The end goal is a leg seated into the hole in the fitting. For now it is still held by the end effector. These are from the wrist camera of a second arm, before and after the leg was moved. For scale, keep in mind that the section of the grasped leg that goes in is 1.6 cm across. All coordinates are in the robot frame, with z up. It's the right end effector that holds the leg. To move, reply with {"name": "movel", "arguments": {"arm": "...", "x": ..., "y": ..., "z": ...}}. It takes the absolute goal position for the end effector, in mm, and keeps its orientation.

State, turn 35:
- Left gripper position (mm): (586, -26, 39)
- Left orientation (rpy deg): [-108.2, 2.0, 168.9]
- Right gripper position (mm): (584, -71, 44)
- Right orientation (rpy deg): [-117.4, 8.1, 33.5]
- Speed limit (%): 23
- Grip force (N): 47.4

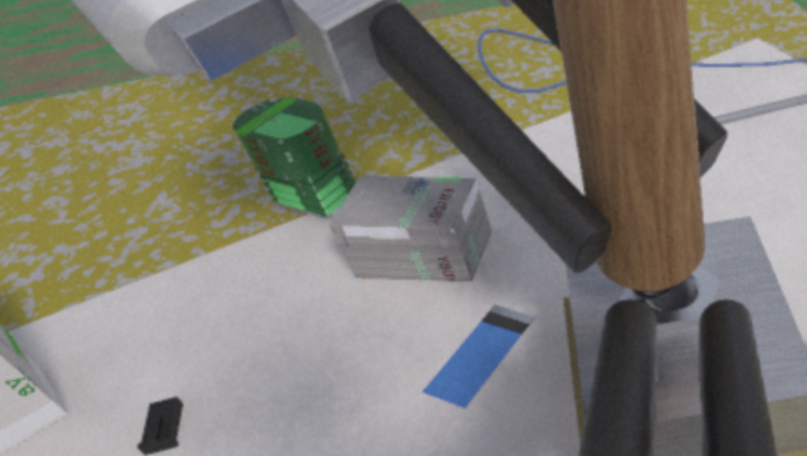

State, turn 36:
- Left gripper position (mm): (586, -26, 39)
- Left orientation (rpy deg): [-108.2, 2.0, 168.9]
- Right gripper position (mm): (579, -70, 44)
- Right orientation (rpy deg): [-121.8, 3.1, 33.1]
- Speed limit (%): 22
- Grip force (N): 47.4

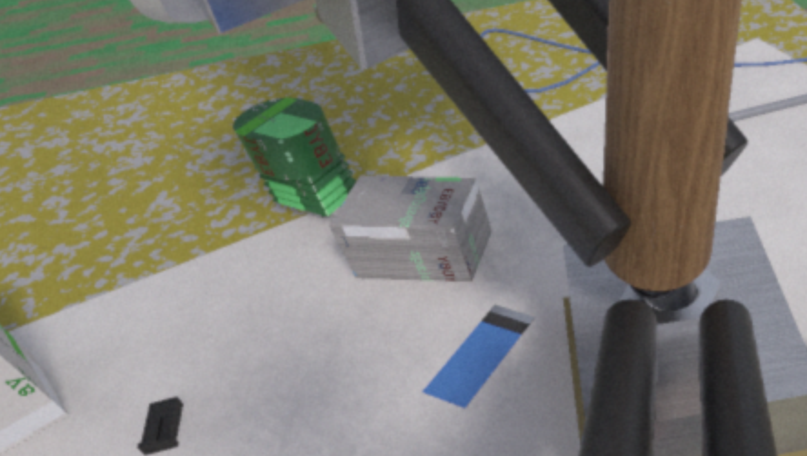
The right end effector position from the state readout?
(579, -70, 44)
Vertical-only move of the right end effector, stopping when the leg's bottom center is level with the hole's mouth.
{"name": "movel", "arguments": {"arm": "right", "x": 579, "y": -70, "z": 40}}
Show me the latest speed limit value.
22%
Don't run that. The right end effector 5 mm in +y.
{"name": "movel", "arguments": {"arm": "right", "x": 579, "y": -65, "z": 44}}
